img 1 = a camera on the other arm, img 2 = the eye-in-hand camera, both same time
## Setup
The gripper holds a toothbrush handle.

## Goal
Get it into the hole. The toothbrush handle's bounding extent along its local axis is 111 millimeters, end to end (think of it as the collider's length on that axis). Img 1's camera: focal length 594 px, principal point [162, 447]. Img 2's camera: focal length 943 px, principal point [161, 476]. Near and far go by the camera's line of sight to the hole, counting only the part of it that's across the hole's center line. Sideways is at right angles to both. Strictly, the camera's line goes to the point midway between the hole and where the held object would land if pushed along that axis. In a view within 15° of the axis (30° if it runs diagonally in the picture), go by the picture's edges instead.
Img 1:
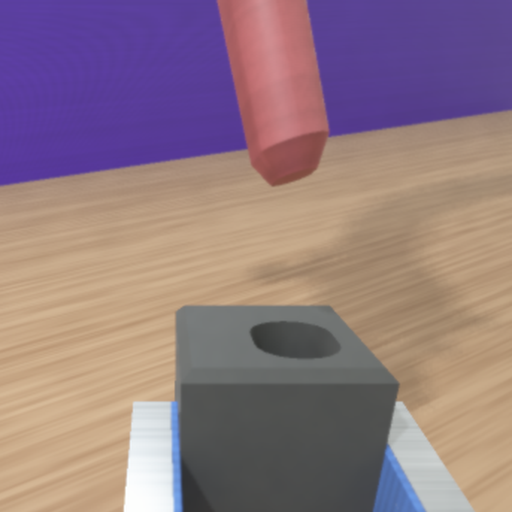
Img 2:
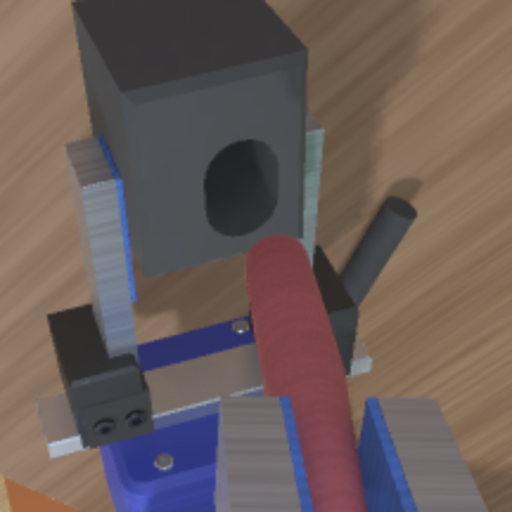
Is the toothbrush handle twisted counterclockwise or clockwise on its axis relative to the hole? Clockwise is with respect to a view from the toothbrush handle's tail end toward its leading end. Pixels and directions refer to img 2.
Counterclockwise
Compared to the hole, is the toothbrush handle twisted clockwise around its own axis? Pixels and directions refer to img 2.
No
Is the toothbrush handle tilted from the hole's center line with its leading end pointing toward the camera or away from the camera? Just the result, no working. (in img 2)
Away
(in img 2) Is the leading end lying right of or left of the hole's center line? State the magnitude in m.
Left, 0.0025 m
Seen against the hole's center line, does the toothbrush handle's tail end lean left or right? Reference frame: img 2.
Left
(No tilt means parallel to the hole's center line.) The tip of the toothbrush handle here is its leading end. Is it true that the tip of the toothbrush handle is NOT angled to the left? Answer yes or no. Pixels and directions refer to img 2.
yes
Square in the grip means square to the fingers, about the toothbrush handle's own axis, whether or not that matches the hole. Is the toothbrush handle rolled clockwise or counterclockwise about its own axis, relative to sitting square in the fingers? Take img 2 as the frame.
Counterclockwise
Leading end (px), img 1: [293, 177]
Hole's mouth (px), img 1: [293, 338]
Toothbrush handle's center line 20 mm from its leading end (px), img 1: [266, 35]
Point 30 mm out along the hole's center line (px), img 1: [314, 147]
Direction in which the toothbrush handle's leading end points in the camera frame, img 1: [0.25, 0.94, 0.23]
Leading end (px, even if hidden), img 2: [276, 272]
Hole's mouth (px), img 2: [241, 189]
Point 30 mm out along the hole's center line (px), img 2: [300, 282]
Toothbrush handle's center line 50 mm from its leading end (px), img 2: [313, 426]
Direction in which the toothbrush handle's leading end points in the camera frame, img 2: [0.01, -0.57, 0.82]
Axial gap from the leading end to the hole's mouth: 0.0258 m
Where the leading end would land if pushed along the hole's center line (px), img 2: [228, 193]
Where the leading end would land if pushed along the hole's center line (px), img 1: [277, 338]
